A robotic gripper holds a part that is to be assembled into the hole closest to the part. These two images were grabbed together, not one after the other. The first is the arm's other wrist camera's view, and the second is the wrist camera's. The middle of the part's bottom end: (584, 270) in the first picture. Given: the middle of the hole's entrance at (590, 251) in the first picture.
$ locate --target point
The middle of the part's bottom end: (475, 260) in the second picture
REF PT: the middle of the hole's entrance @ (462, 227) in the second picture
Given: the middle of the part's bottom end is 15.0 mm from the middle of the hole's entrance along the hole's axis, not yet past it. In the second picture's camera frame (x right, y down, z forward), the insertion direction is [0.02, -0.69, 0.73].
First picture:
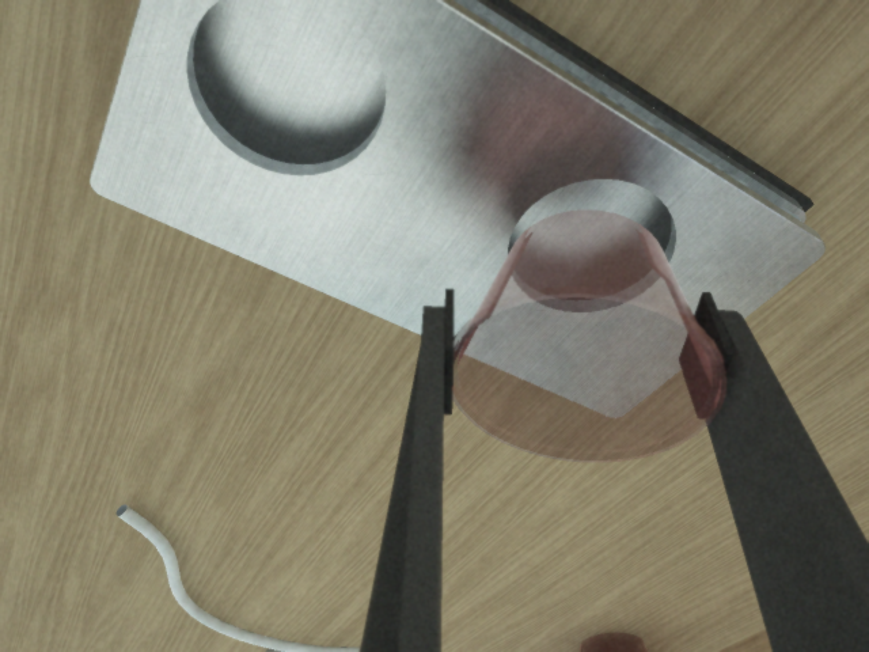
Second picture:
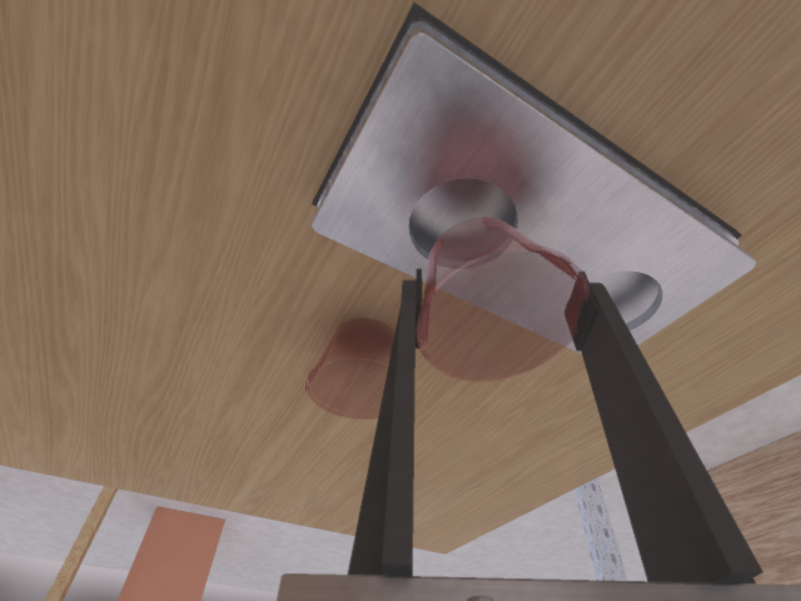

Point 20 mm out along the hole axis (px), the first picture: (602, 300)
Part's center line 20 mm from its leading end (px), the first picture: (582, 330)
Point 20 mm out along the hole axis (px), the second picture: (466, 257)
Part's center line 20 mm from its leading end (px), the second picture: (489, 291)
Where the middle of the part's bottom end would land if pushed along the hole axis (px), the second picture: (472, 237)
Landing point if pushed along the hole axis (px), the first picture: (577, 235)
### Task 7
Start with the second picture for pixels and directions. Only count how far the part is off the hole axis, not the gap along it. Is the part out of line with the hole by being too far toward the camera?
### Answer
No
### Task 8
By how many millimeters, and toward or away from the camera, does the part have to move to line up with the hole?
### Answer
6.0 mm toward the camera.
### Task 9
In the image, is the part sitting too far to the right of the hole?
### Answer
Yes
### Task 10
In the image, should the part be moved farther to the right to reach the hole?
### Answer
No
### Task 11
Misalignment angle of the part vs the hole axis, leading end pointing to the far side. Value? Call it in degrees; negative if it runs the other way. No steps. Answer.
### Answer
3
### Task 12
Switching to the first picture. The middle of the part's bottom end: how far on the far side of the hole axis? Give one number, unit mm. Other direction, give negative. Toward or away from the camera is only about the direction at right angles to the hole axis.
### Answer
-6.4
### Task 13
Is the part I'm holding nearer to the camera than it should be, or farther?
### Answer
It's nearer than it should be.
